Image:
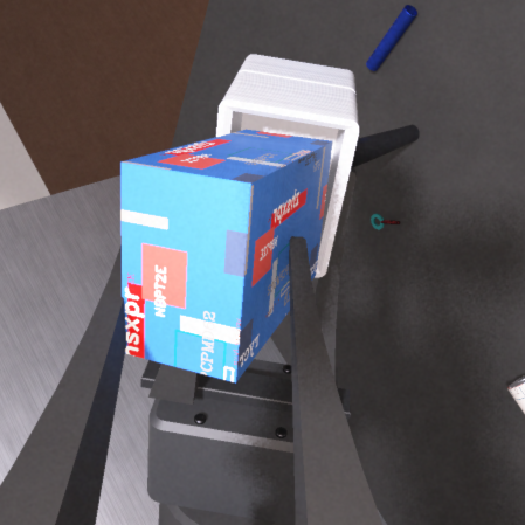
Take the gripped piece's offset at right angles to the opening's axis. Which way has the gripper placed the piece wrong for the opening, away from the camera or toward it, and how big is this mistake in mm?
Toward the camera, 2.1 mm.
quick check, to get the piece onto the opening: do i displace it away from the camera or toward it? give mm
away from the camera, 2.1 mm
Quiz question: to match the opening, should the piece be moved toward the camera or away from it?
Away from it
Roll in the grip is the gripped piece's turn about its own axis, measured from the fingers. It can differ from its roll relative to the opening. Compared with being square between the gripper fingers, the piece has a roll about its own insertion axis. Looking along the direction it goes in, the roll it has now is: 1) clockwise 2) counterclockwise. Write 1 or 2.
1
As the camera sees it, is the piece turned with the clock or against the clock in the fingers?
with
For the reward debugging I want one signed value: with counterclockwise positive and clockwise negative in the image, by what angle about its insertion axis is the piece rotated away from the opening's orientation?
5°
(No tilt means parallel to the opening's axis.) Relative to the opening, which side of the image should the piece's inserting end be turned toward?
Left
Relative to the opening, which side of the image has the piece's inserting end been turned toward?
Right
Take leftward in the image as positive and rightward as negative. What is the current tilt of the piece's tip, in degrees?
-15°
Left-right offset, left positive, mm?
-2.0 mm
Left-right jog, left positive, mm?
2.0 mm
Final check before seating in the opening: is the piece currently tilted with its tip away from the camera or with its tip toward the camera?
It is tilted with its tip 12° away from the camera.
